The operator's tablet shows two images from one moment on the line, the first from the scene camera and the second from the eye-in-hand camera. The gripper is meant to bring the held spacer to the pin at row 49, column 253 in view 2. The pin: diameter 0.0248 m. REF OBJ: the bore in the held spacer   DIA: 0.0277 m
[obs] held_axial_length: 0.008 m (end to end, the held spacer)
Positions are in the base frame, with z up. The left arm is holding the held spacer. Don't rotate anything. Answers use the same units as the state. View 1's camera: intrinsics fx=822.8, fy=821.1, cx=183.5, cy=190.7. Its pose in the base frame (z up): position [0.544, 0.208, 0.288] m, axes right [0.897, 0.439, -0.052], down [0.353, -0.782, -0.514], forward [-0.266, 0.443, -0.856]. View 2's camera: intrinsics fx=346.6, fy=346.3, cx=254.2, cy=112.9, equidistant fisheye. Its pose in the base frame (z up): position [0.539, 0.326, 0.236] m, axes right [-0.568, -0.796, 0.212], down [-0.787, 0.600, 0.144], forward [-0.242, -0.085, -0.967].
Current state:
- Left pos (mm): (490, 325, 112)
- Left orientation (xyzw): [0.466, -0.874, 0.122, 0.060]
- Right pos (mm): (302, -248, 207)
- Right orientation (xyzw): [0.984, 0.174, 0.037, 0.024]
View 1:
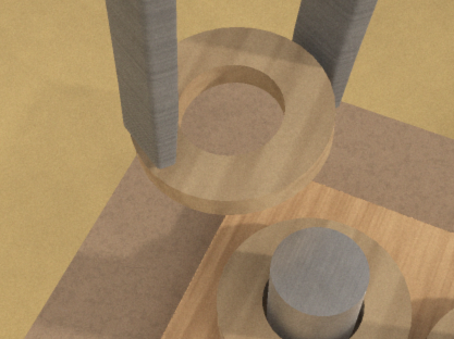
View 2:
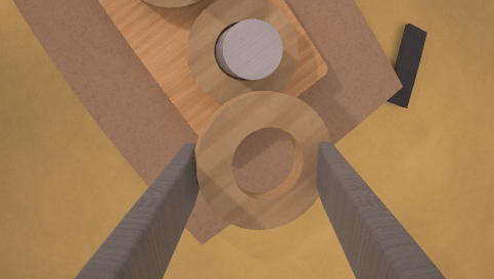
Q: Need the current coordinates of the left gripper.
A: (490, 325, 112)
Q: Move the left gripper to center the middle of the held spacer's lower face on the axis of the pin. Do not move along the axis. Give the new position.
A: (525, 301, 112)
